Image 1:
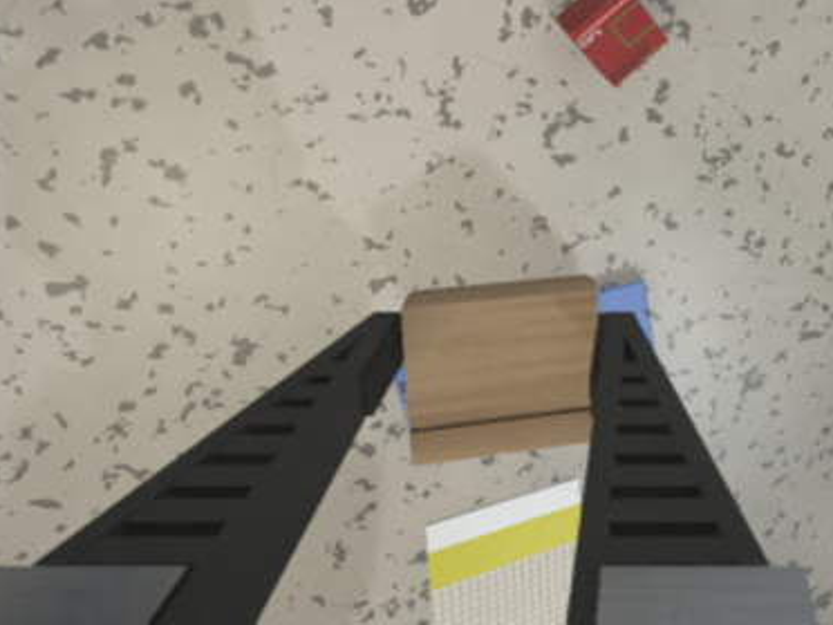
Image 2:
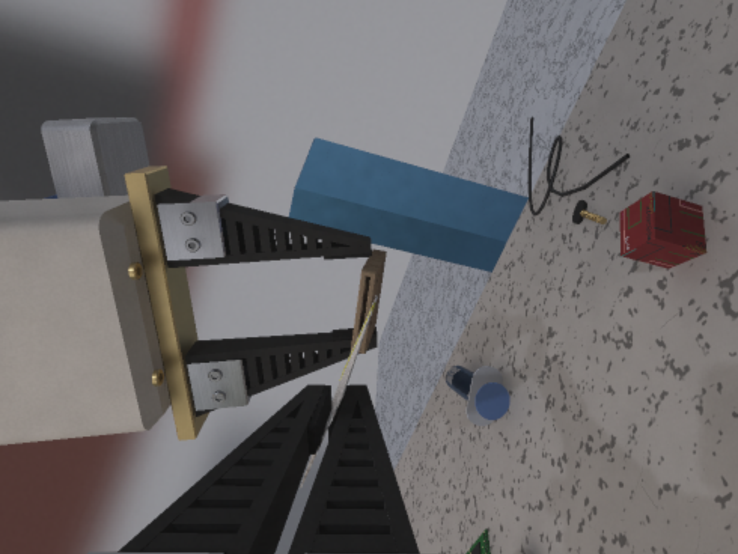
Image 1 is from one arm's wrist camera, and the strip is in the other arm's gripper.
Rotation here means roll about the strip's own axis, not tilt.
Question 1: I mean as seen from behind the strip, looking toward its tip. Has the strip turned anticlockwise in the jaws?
no

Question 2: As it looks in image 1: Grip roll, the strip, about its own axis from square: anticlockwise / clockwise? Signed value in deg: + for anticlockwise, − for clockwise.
24
